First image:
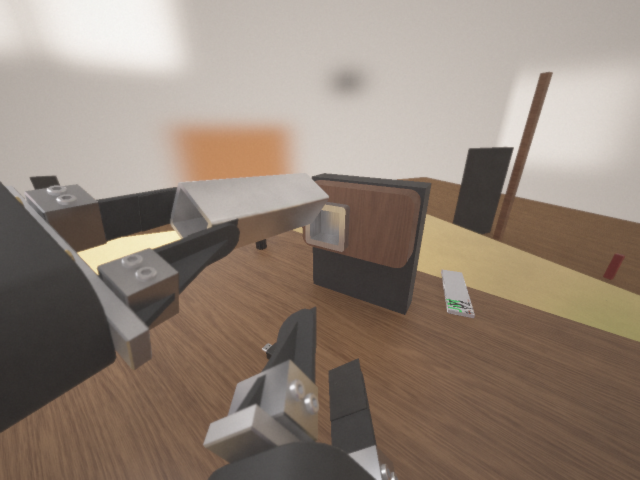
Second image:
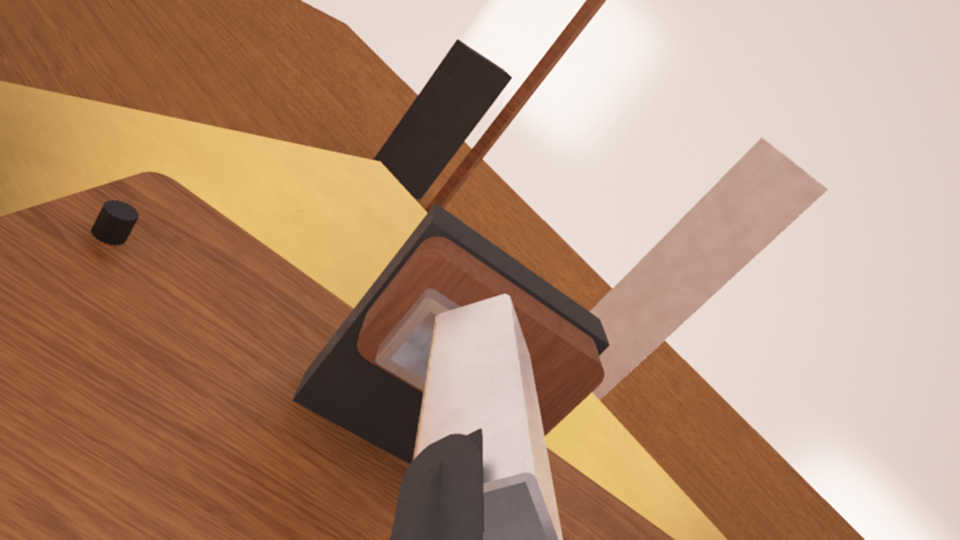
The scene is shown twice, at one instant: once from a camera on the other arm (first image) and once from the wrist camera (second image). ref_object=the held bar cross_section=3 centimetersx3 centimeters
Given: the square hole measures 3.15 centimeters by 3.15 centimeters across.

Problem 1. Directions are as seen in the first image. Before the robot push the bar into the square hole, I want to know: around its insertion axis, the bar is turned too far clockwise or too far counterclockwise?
Too far clockwise
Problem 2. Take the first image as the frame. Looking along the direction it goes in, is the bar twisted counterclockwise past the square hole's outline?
No.
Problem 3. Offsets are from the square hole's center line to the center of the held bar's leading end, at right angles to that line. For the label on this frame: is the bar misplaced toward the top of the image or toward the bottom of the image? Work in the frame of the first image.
Top
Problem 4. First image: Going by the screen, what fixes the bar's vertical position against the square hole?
Bring it lower
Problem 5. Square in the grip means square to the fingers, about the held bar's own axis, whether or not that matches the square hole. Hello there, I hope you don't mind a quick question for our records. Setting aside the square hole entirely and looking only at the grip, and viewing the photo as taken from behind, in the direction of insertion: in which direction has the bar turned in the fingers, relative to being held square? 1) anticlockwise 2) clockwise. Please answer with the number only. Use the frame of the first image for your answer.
2
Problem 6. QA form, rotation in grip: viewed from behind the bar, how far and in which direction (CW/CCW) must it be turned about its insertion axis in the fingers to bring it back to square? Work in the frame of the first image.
14° CCW
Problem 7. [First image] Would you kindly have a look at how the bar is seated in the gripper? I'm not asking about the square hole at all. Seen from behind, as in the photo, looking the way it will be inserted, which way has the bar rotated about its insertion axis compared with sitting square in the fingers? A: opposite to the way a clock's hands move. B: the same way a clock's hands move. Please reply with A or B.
B
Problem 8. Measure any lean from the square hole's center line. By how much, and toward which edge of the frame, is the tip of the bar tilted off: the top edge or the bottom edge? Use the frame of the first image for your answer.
6° toward the bottom edge
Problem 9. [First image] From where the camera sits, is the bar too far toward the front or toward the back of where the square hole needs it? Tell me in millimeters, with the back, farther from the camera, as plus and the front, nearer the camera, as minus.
-16.5 mm
